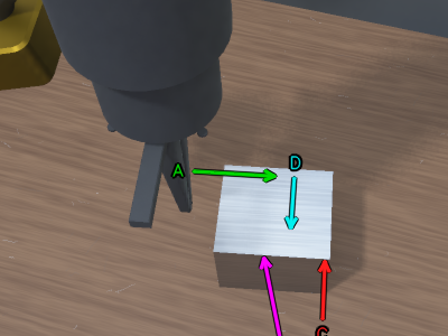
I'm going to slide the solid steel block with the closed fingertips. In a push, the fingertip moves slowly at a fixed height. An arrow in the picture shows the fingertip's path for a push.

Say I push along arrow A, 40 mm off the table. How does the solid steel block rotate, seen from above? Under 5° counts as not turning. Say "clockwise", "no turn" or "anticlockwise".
clockwise
